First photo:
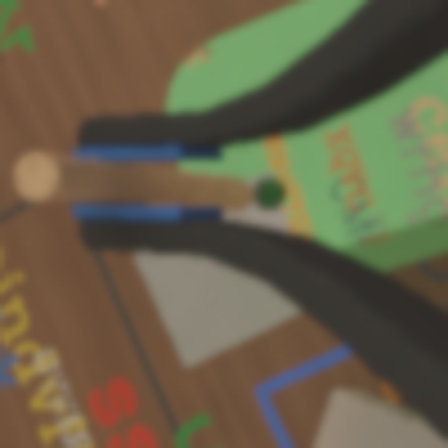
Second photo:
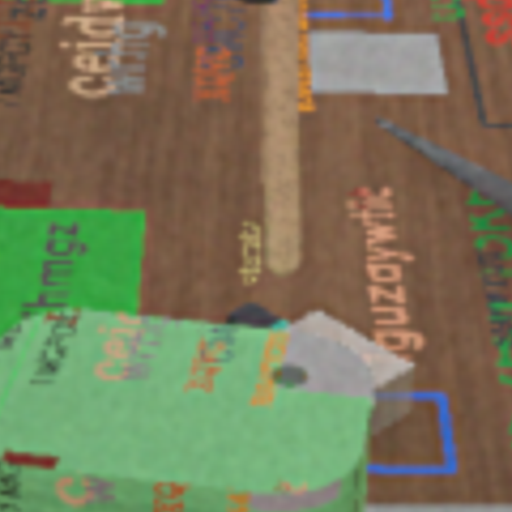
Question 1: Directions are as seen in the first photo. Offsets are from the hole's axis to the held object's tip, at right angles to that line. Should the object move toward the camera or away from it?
away
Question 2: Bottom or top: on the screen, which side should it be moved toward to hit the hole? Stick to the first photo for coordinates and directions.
top
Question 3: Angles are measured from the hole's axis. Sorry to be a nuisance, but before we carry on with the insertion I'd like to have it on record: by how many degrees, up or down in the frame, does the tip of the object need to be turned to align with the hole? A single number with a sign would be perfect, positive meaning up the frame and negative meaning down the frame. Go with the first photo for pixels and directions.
-2°
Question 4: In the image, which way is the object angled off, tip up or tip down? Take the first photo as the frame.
Tip up
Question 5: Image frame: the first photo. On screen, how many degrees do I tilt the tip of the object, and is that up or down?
2°, down
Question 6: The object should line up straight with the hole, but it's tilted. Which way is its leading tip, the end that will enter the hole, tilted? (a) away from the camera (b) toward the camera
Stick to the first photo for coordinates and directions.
a
